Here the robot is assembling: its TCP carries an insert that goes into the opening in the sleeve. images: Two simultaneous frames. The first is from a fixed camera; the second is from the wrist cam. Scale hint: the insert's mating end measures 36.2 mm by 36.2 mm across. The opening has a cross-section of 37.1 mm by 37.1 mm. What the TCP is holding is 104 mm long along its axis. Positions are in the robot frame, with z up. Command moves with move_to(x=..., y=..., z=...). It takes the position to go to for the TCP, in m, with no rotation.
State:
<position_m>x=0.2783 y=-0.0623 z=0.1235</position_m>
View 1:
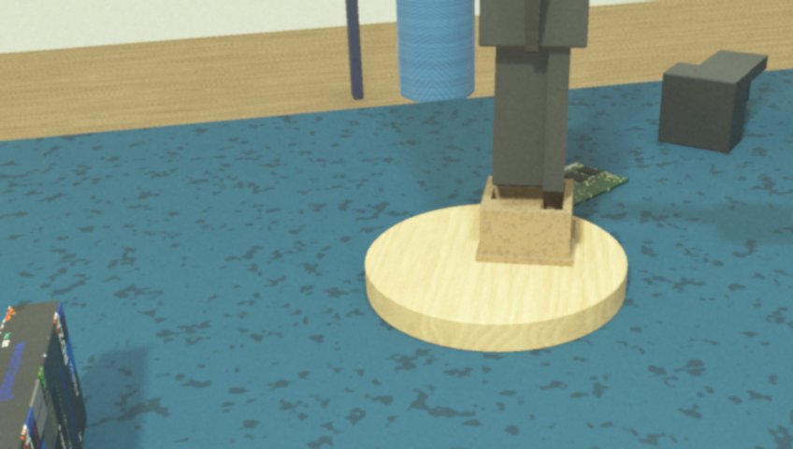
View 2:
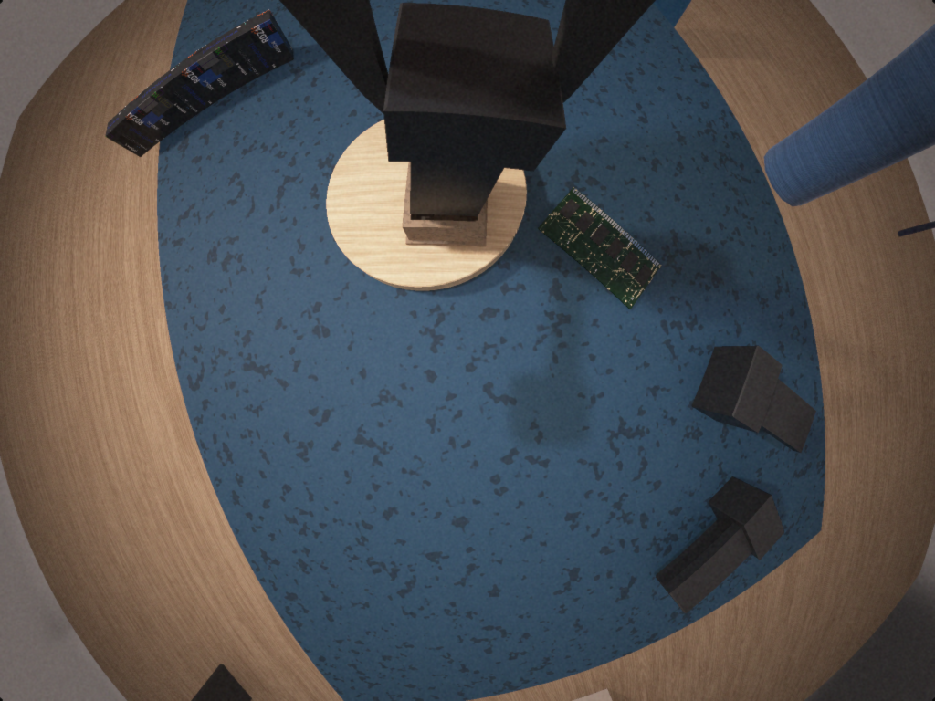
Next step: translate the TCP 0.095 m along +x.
move_to(x=0.3733, y=-0.0623, z=0.1235)
